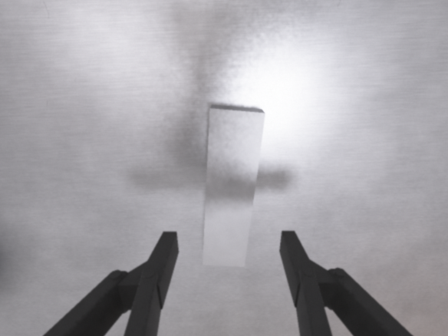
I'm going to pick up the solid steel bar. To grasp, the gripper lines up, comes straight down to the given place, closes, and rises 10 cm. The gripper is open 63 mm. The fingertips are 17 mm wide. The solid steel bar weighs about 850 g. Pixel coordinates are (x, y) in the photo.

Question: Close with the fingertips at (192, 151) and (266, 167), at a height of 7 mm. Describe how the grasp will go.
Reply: It swings in the fingers, since they grip too far from its center of mass.
